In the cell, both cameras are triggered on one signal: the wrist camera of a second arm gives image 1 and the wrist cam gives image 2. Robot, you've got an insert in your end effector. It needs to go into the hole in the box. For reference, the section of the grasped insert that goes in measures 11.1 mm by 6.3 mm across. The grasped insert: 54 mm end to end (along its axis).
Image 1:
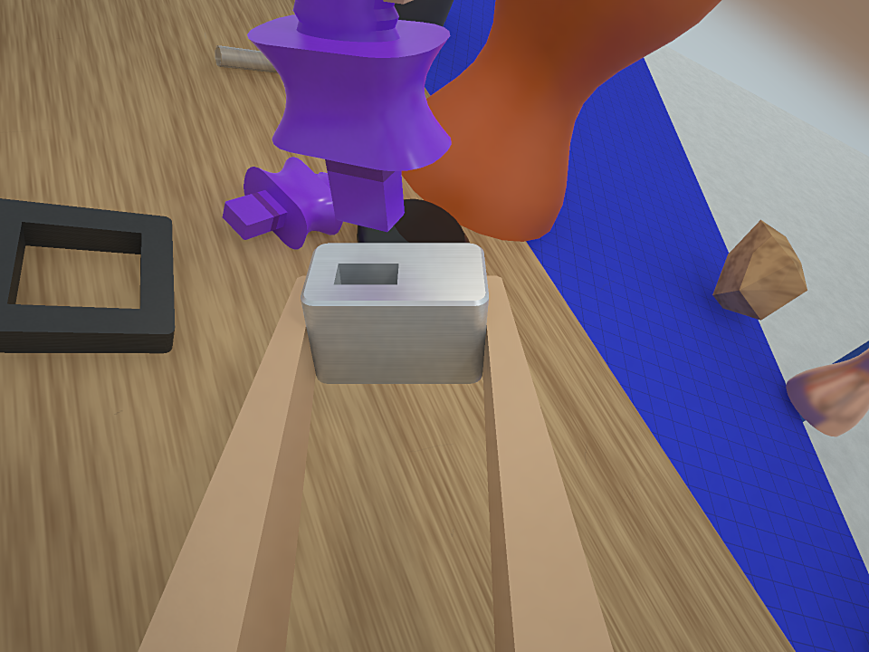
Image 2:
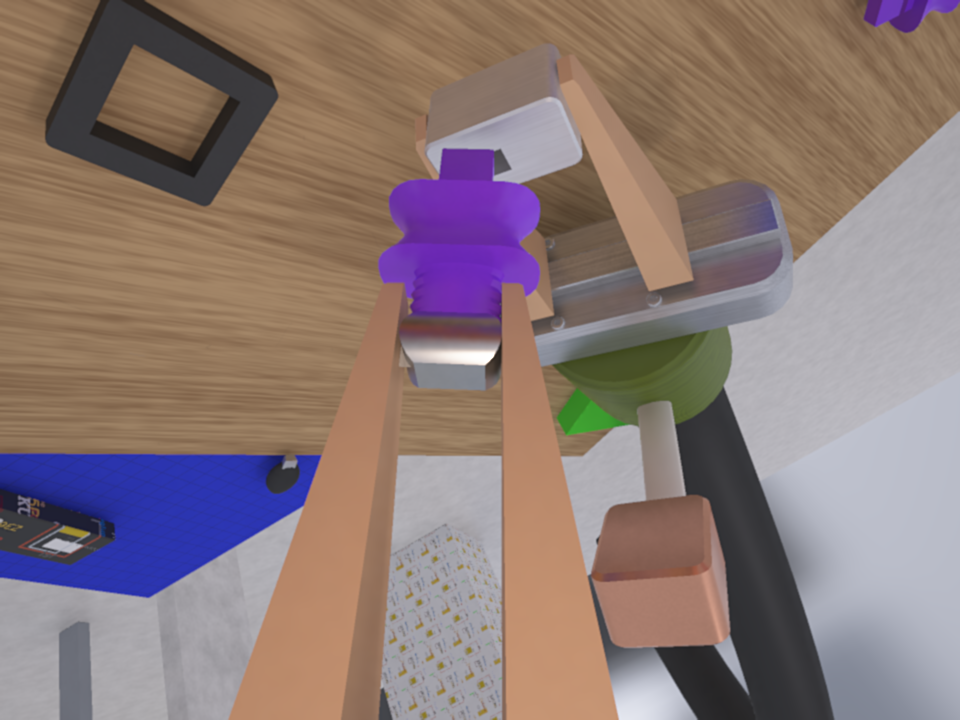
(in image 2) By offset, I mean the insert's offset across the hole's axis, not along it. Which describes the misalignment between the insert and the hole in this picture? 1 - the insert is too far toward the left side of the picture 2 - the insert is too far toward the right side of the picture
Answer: 1

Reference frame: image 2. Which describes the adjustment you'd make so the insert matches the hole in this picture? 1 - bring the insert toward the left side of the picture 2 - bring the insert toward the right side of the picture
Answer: 2

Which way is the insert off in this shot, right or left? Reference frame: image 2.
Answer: It's off to the left.

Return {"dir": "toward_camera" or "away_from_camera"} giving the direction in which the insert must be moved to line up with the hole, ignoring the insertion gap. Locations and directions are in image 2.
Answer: {"dir": "away_from_camera"}

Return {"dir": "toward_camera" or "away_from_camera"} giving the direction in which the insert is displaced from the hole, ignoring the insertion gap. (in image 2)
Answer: {"dir": "toward_camera"}

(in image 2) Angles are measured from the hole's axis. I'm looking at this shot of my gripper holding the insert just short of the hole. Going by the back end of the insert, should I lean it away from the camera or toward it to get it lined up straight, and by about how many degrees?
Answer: Toward the camera, 2°

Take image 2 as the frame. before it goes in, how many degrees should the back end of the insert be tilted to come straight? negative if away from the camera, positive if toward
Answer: +2°

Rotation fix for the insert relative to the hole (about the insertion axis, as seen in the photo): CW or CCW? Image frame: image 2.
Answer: CCW

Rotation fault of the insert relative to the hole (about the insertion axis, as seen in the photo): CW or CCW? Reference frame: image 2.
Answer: CW
